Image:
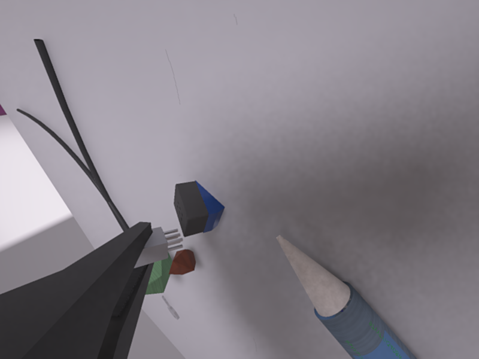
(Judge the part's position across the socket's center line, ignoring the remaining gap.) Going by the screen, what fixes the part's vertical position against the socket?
Bring it higher
